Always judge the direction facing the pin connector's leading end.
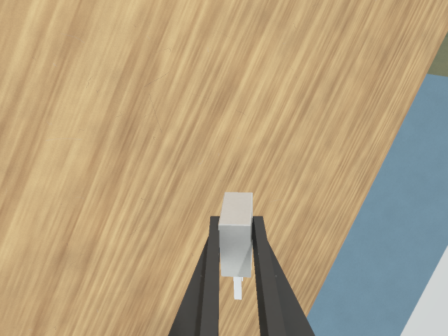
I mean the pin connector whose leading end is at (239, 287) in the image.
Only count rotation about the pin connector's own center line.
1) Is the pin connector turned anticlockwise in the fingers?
yes
